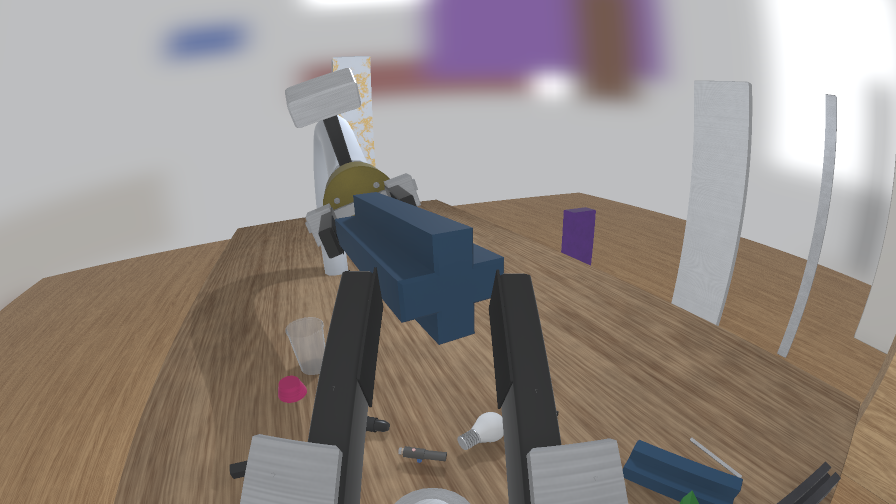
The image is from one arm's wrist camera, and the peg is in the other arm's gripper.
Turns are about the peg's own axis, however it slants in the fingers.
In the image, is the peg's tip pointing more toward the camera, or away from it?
Toward
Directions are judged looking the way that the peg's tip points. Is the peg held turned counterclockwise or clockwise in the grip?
Counterclockwise
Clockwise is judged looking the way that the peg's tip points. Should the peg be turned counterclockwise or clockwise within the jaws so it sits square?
Clockwise
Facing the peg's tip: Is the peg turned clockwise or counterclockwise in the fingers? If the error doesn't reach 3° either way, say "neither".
Clockwise
